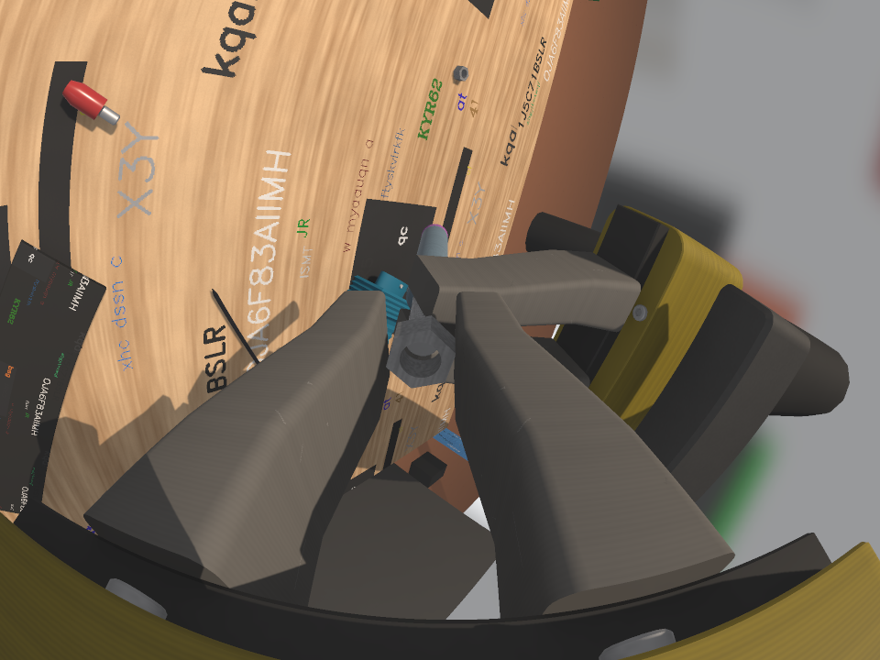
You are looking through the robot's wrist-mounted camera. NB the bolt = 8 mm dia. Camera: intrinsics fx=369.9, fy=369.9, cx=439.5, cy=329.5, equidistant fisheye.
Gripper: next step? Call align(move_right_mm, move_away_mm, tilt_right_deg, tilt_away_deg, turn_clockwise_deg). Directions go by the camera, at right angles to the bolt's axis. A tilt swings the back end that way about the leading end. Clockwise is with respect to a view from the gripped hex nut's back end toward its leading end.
align(0.0, 0.1, 0, 0, 0)
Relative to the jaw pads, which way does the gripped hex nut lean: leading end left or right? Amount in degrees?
0°
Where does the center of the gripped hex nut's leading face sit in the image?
(422, 343)
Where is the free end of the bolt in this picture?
(422, 341)
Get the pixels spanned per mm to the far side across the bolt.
3.9
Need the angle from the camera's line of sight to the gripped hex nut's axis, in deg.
30°
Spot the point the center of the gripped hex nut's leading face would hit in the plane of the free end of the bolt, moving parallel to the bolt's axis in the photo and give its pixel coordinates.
(422, 341)
